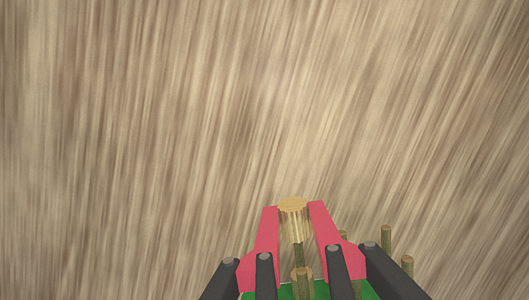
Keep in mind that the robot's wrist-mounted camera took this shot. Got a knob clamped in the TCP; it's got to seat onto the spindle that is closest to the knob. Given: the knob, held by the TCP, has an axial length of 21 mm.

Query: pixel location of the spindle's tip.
(301, 270)

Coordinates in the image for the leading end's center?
(296, 233)

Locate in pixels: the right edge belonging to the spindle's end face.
(306, 270)

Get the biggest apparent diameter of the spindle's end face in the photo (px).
11 px

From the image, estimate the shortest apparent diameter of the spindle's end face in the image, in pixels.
8 px

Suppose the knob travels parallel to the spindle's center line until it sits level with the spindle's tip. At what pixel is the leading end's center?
(301, 270)

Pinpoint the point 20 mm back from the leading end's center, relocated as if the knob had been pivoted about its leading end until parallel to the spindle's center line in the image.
(293, 204)

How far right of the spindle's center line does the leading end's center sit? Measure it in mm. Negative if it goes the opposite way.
0.0

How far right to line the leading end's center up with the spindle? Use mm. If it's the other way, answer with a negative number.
0.0

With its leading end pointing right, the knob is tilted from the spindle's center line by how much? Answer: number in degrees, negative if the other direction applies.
2
